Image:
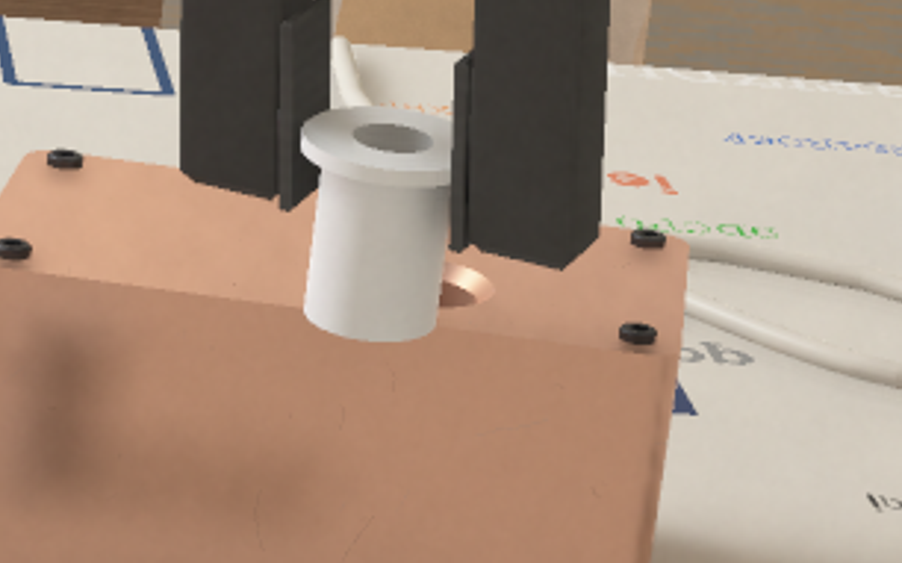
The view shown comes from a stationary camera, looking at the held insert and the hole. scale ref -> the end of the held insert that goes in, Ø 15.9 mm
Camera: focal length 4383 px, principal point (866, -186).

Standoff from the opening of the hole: 0.0007 m
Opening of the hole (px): (414, 280)
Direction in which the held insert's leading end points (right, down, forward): [-0.15, 0.95, 0.26]
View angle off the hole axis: 72°
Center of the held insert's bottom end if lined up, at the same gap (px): (414, 275)
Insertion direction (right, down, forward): [-0.15, 0.97, 0.19]
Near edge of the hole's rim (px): (411, 301)
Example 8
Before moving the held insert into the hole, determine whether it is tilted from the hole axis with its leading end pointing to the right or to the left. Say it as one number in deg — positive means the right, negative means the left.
0
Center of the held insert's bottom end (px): (370, 315)
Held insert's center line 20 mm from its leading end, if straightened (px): (390, 156)
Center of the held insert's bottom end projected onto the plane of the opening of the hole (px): (369, 321)
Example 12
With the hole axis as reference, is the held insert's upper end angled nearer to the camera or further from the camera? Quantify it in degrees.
Nearer, 4°
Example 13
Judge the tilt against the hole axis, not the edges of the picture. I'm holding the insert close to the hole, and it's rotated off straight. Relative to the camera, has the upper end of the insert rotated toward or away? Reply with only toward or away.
toward
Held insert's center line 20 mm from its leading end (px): (390, 159)
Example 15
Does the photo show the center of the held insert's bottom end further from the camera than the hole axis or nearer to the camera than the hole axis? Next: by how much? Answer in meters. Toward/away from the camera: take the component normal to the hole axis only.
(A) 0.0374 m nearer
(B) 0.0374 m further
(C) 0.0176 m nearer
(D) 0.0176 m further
C
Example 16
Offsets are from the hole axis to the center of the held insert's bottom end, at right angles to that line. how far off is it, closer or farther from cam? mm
closer, 17.6 mm
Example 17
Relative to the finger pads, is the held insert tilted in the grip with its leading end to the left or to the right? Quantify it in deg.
Left, 2°
